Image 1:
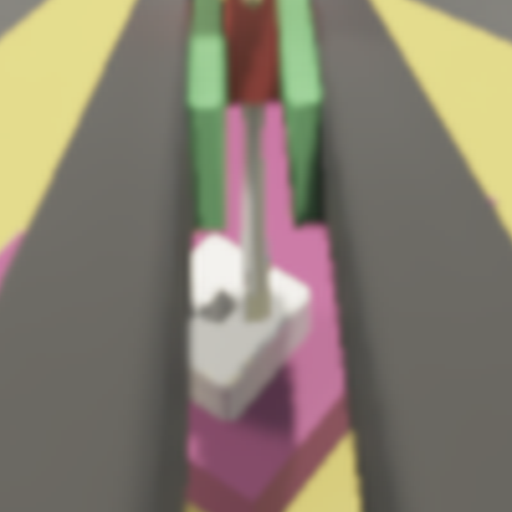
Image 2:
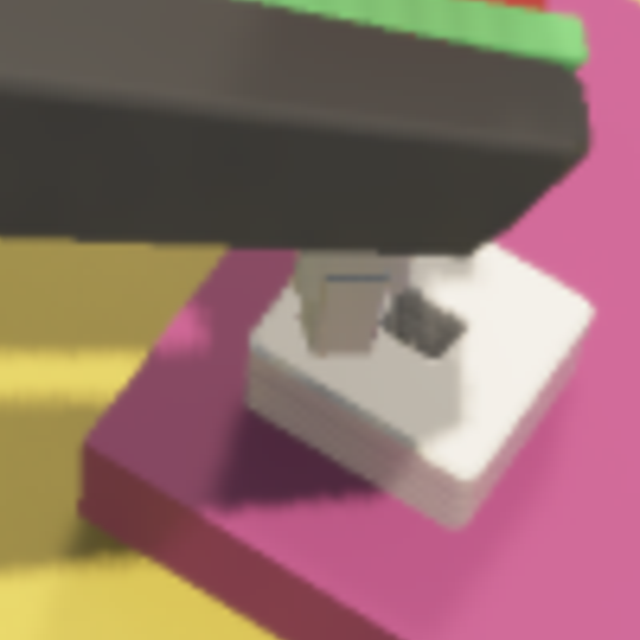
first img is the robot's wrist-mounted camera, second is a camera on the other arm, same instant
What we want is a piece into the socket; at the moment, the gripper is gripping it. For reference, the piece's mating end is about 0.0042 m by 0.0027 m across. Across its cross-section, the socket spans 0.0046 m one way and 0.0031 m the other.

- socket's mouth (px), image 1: (219, 306)
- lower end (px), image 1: (256, 307)
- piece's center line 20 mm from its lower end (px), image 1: (254, 169)
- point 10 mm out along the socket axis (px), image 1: (214, 245)
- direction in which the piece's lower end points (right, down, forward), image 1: [0.05, 0.74, 0.67]
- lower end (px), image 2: (339, 333)
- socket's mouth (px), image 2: (421, 323)
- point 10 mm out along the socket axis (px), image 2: (440, 235)
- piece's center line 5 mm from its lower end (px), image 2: (348, 291)
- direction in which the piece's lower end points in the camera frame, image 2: [-0.06, 0.40, 0.91]
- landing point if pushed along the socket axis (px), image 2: (329, 392)
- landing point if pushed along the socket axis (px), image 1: (258, 348)
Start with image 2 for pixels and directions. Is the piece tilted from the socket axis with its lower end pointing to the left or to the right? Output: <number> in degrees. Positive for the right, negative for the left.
-1
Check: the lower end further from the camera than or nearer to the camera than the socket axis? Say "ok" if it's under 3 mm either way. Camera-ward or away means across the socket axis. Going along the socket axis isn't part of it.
nearer
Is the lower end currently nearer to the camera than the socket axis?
yes
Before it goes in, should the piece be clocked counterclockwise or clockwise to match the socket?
clockwise
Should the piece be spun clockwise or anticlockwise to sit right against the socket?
clockwise
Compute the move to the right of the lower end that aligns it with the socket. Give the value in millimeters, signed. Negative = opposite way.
4.2
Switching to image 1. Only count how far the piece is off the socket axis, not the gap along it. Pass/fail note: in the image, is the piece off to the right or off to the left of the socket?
Off to the right
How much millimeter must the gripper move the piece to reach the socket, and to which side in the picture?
3.7 mm to the left
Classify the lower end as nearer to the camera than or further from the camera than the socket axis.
nearer
